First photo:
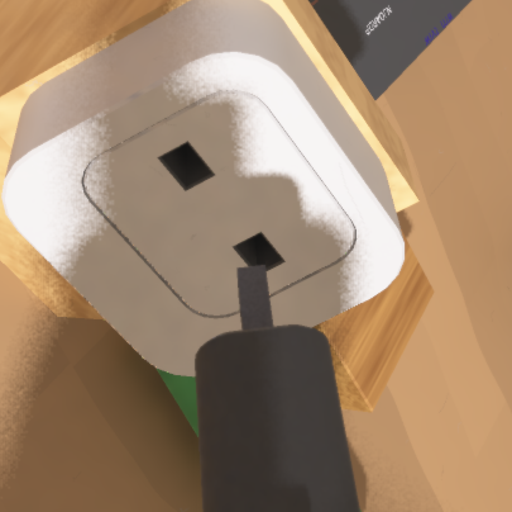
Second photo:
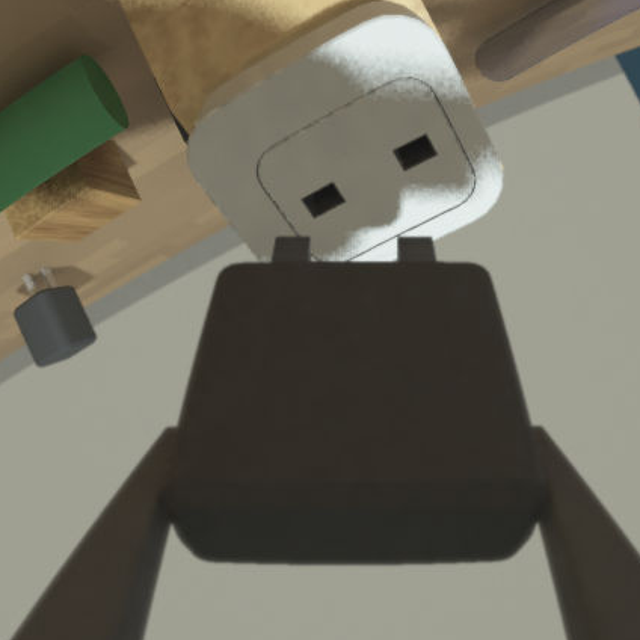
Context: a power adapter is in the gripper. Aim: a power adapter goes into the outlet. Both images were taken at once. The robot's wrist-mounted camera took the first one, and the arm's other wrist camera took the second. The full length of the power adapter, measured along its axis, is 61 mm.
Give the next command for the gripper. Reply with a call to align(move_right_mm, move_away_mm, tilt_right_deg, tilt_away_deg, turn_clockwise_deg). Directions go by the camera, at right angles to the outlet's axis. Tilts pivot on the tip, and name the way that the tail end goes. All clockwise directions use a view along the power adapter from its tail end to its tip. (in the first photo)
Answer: align(-3.5, -4.8, -2, -4, -29)
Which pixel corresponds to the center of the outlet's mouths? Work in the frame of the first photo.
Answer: x=224, y=211
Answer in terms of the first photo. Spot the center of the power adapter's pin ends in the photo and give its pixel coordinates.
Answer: x=254, y=331
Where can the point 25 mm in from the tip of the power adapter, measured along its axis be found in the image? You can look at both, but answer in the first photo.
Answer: x=272, y=486
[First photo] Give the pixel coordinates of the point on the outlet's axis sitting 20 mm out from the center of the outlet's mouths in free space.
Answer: x=228, y=300
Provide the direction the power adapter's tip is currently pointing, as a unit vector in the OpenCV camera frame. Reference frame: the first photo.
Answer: [-0.14, -0.56, 0.82]
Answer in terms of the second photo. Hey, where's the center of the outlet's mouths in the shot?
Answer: x=368, y=176
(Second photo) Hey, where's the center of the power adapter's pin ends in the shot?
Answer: x=353, y=243
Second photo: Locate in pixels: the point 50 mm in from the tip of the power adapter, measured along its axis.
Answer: x=354, y=464
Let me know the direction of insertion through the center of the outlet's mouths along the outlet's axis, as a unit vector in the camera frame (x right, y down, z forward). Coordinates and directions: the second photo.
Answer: [-0.08, -0.68, 0.73]
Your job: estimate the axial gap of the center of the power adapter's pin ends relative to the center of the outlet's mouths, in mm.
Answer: 22 mm
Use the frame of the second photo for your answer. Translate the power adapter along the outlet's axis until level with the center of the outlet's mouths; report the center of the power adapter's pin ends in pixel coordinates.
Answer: x=346, y=192
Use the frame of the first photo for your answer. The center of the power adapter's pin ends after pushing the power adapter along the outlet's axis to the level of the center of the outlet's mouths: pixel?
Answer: x=247, y=232
